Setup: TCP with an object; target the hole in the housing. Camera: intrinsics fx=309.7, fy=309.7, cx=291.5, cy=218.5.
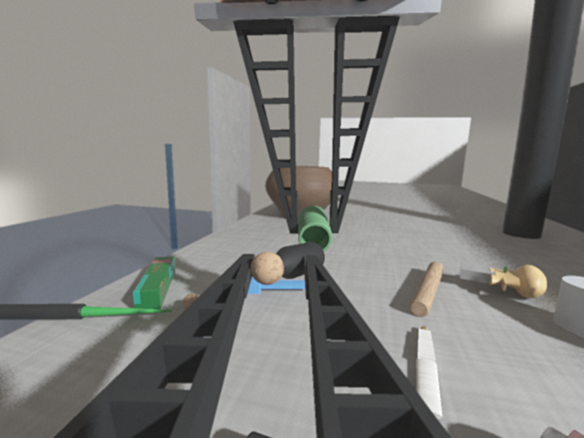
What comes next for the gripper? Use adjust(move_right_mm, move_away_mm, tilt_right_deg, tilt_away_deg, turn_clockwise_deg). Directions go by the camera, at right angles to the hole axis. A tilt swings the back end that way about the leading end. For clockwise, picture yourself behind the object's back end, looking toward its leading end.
adjust(2.4, -1.0, 28, 20, 0)

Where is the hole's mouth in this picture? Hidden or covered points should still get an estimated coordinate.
(315, 238)

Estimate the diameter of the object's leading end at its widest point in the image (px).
27 px

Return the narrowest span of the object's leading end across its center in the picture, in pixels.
23 px

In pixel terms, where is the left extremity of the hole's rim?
(301, 240)

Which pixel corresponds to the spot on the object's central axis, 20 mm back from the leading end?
(287, 262)

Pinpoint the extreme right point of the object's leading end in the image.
(324, 255)

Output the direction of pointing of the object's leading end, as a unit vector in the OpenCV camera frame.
[0.52, -0.02, 0.85]

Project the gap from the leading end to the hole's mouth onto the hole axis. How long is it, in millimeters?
17 mm

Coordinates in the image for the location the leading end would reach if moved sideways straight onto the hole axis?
(317, 253)
